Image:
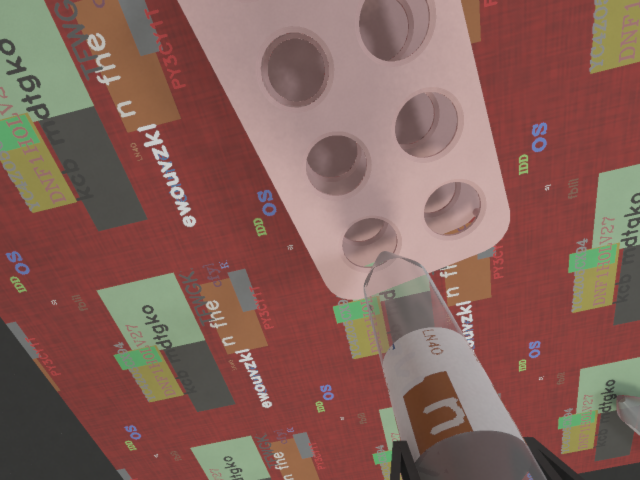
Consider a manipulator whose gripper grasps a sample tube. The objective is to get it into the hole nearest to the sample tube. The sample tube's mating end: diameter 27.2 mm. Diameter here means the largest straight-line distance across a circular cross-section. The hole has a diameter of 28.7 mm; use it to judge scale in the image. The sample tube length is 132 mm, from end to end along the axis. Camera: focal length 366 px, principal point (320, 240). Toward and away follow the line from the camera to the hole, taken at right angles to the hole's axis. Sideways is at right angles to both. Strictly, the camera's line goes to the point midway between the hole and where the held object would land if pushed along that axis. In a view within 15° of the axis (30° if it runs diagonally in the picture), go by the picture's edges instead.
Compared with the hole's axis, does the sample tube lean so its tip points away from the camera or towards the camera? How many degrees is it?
towards, 1°
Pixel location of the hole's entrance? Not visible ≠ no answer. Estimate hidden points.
(370, 245)
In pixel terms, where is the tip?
(384, 257)
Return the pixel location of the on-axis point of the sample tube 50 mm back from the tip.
(413, 329)
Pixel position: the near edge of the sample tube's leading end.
(382, 251)
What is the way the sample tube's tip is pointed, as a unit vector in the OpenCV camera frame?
[-0.04, -0.45, 0.89]
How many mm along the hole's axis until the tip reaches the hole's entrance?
18.1 mm
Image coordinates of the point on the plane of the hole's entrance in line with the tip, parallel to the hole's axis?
(377, 240)
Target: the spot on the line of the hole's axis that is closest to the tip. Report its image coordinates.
(376, 262)
